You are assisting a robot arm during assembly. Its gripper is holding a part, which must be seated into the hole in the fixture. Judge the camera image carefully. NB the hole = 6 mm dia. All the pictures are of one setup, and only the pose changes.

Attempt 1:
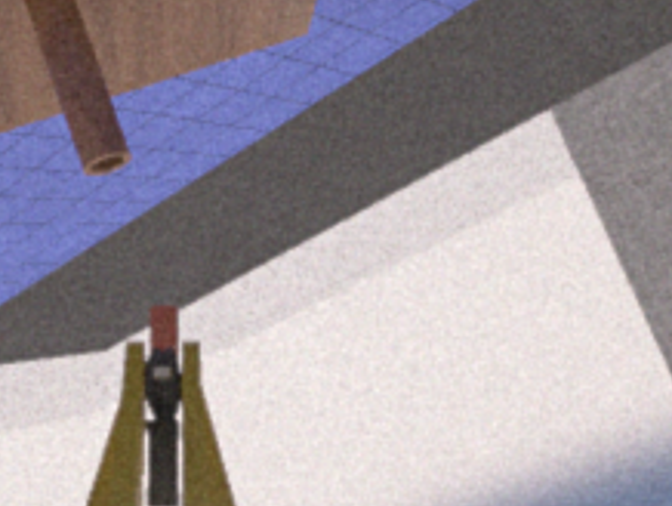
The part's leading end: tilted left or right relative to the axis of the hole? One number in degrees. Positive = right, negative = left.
+19

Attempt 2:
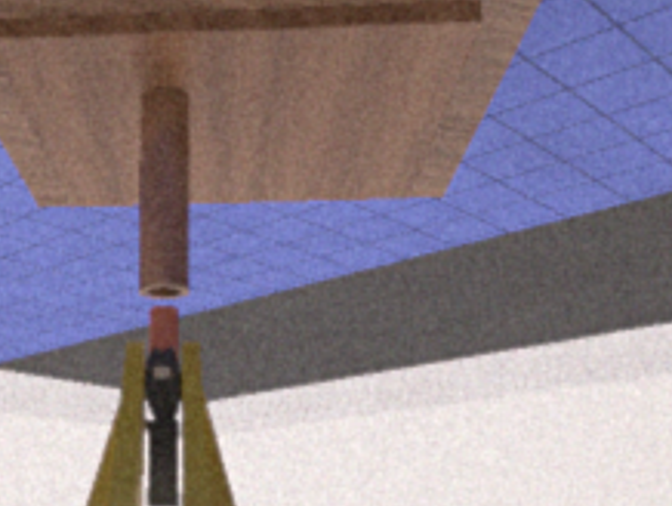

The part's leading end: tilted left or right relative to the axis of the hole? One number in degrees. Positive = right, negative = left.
0

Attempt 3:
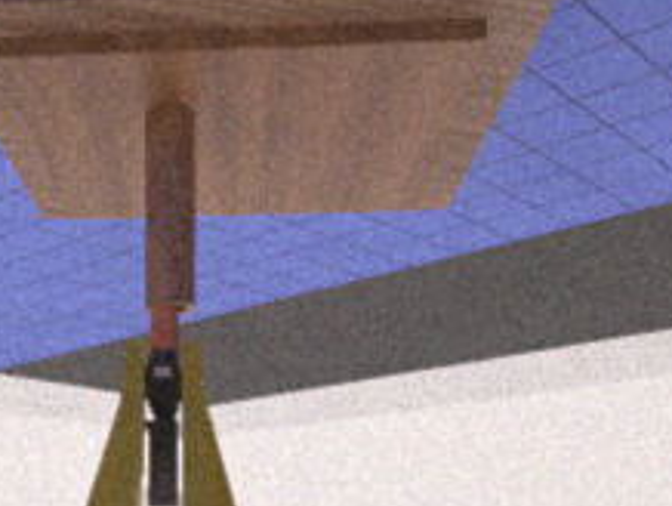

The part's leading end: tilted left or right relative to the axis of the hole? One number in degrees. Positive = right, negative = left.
0

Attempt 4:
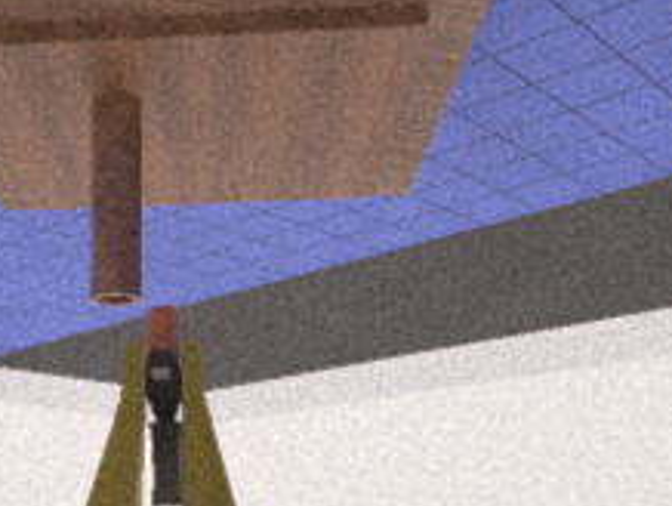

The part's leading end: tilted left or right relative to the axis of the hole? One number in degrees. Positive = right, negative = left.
-2

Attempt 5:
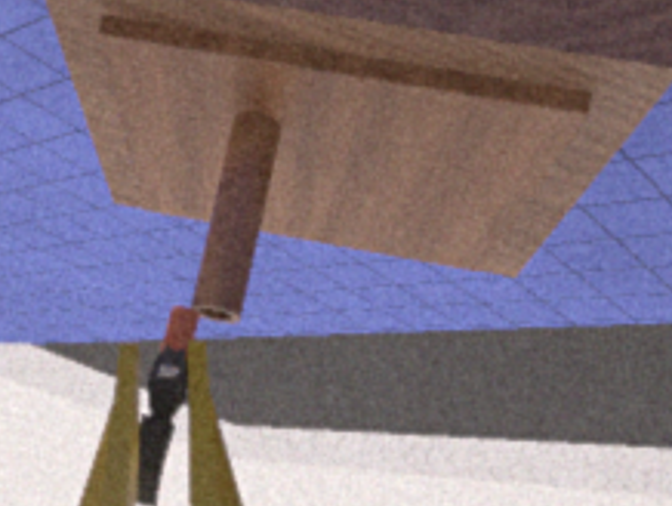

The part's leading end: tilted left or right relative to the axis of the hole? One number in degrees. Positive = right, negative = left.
+1
